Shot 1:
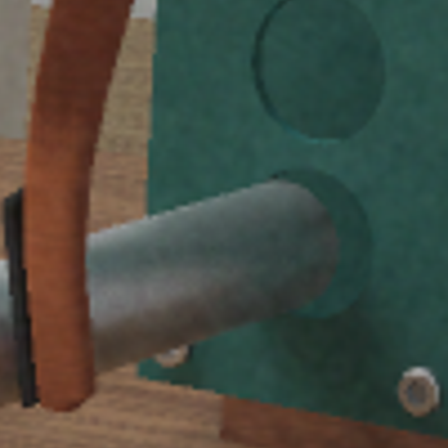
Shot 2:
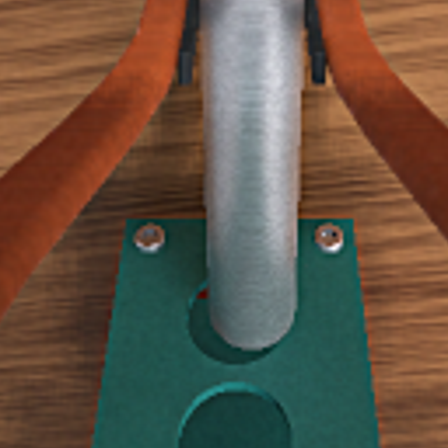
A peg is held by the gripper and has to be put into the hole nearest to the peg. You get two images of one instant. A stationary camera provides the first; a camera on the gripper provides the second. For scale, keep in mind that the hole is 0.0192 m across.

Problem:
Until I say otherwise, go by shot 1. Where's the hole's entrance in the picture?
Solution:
(306, 243)

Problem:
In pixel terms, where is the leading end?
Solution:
(282, 245)

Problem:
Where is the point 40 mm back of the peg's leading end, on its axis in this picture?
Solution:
(111, 298)

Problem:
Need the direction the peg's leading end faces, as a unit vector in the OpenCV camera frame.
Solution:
[0.57, -0.26, 0.78]

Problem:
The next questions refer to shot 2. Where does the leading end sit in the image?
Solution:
(251, 307)

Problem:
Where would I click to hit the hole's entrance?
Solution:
(237, 314)

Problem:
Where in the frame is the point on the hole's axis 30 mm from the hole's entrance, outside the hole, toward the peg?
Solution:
(235, 201)

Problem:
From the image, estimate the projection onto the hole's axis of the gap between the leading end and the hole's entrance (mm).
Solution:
1.3 mm

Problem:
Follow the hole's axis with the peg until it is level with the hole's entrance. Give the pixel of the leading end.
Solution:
(251, 311)

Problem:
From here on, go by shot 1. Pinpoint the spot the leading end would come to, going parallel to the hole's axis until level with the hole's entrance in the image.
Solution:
(287, 243)

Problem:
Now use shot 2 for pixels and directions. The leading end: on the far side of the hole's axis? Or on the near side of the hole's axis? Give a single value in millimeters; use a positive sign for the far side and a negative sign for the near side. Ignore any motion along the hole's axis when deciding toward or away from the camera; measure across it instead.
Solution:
0.5

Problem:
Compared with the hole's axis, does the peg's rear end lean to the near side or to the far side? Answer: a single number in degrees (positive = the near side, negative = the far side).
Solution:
0

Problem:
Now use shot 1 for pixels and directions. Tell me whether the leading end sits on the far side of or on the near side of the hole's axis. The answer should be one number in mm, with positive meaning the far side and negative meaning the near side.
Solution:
2.8

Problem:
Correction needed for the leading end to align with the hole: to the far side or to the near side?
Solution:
Near side
